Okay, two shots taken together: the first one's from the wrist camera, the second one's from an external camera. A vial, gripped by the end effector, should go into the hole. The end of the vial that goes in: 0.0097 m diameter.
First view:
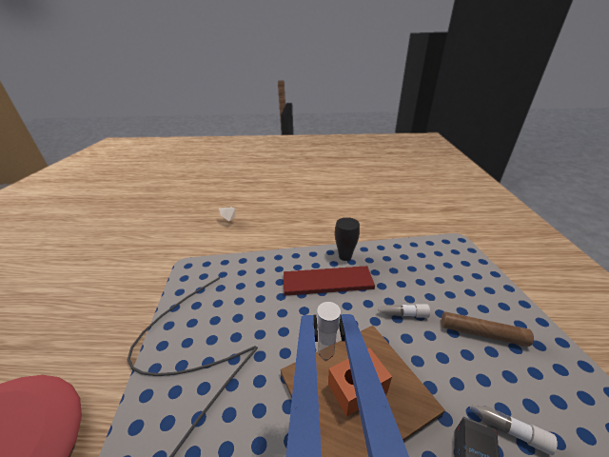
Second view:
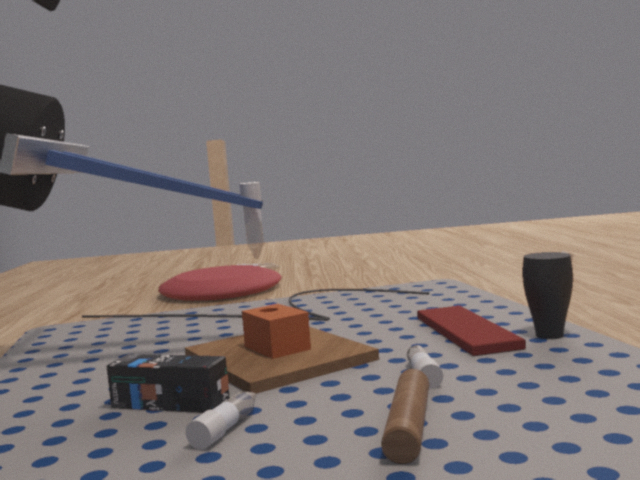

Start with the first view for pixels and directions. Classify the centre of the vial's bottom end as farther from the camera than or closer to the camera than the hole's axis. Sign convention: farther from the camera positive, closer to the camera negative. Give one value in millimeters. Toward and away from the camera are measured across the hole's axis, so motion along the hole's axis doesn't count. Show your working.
The first view: tip at [325, 359], hole at [352, 376]
The second view: tip at [256, 258], hole at [268, 310]
Let g be the gap along the axis, d the offset away from the first view's camera, and s the offset to the right in the first view
s ≈ -17.6 mm
In the first view it looks 5.4 mm out along the axis: 0.49 g + 0.87 d + 0.07 s = 5.4
In the second view it looks 30.5 mm out along the axis: 0.98 g - 0.04 d - 0.21 s = 30.5
Solving: g = 27.0 mm, d = -7.6 mm
Answer: -7.6

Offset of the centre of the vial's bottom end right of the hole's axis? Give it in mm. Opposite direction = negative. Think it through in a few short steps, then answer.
Tip at [325, 359], hole at [352, 376]
Gap along the axis ≈ 27.2 mm
Pushed straight in, it lands at [324, 383]
Its miss has a component of 27.5 px left
Scale that way ≈ 1.57 px/mm
Offset = 27.5 / 1.57 = 17.5 mm
Answer: -17.5
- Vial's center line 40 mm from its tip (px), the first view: [328, 315]
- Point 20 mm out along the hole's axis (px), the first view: [355, 359]
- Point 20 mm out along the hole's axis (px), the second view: [265, 274]
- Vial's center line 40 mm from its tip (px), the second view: [249, 189]
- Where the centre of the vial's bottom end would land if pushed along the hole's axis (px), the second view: [261, 303]

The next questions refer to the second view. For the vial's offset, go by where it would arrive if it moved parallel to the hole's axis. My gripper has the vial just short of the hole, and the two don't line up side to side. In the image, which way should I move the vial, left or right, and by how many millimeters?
Right, 4.1 mm
